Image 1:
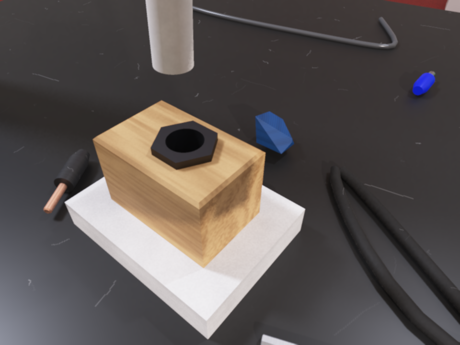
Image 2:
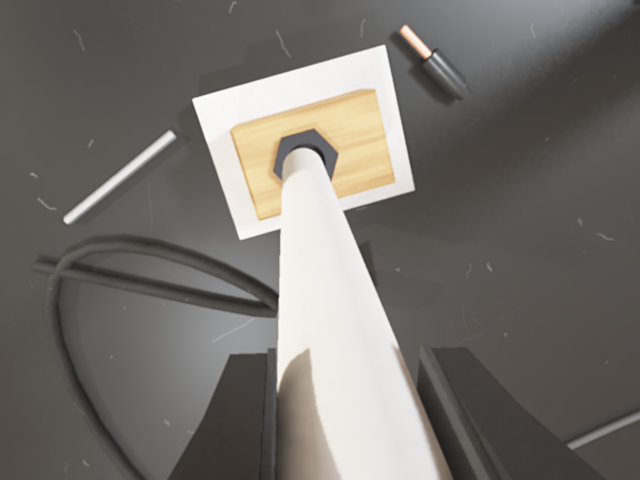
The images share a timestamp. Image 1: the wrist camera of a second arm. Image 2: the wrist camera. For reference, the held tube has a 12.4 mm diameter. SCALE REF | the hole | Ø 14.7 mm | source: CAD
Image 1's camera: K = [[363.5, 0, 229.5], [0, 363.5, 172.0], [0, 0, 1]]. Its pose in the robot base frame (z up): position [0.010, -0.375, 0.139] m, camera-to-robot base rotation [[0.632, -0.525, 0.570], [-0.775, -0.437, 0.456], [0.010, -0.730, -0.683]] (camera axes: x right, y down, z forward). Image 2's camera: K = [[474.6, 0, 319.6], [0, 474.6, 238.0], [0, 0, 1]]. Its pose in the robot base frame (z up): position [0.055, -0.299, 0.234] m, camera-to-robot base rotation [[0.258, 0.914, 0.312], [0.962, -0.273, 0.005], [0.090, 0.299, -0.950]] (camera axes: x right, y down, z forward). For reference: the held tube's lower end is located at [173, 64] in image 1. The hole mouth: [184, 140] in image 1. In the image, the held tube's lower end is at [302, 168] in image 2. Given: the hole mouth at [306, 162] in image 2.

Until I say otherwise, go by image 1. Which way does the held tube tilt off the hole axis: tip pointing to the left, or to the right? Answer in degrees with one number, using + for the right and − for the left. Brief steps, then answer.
Tip at [173, 64]
10 mm back along its center line: [171, 32]
If it were straight, that would be at [169, 32]
The difference has a component of 1.3 px to the right
At about 3.53 px/mm, that's 1.3 / 3.53 = 0.4 mm
Its back end leans asin(0.4 / 10) = 2° that way, so its tip points to the left
=> -2

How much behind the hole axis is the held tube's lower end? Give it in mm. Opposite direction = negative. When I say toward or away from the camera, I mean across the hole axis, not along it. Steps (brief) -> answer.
Tip at [173, 64], hole at [184, 140]
Gap along the axis ≈ 32.4 mm
Pushed straight in, it lands at [181, 147]
Its miss has a component of 6.8 px toward the viewer
Scale that way ≈ 1.68 px/mm
Offset = 6.8 / 1.68 = 4.0 mm
=> -4.0
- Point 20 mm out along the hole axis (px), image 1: [180, 93]
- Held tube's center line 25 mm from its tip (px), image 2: [306, 186]
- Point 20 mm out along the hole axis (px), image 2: [309, 171]
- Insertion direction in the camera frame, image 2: [-0.09, -0.30, 0.95]
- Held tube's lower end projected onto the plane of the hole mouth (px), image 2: [298, 154]

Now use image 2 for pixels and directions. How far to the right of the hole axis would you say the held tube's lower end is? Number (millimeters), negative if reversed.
-3.0

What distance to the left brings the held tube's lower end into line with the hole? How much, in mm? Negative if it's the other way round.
-3.0

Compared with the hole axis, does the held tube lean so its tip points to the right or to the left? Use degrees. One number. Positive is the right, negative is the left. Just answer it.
1

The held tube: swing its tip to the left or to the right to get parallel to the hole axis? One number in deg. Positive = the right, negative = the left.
-1
